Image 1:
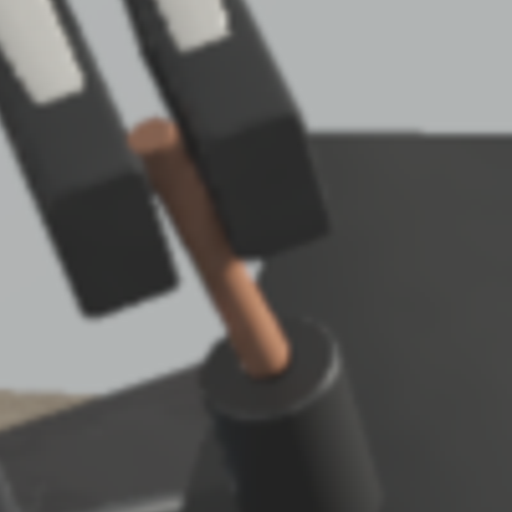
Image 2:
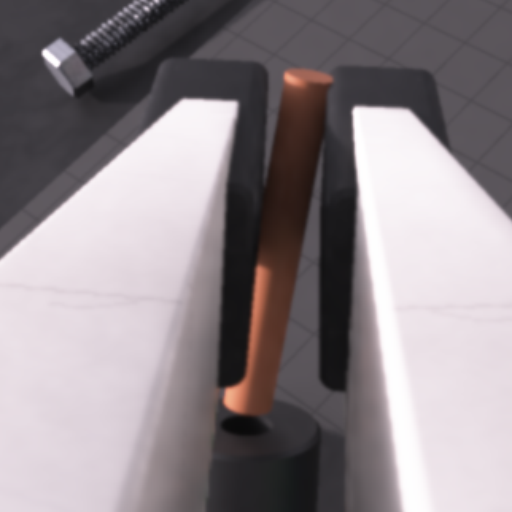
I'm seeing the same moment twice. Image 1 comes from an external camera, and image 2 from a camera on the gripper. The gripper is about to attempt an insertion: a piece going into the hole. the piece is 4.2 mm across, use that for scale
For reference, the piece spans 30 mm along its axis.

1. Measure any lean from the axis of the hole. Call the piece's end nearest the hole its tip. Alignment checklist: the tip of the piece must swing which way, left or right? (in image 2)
right
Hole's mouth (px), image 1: (267, 364)
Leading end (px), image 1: (266, 358)
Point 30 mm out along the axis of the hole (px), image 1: (194, 127)
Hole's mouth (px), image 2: (246, 425)
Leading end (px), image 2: (248, 404)
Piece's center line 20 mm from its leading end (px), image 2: (288, 190)
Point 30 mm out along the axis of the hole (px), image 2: (262, 94)
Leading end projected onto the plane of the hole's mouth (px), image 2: (247, 420)
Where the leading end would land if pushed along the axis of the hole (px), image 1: (269, 370)
